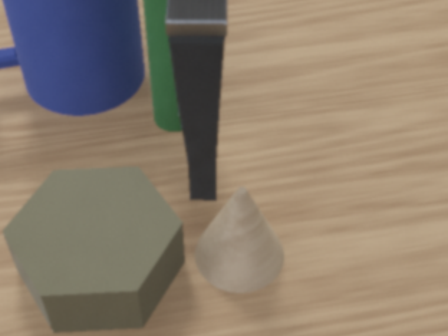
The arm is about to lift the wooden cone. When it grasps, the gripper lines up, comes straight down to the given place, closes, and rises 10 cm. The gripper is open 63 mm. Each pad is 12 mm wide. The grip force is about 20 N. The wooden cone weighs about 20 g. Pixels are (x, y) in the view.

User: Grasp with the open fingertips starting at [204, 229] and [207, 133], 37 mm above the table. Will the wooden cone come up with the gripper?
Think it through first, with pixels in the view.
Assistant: Way in: clear.
Between the pads: nothing. They close 3 mm to the side of it.
Answer: No.
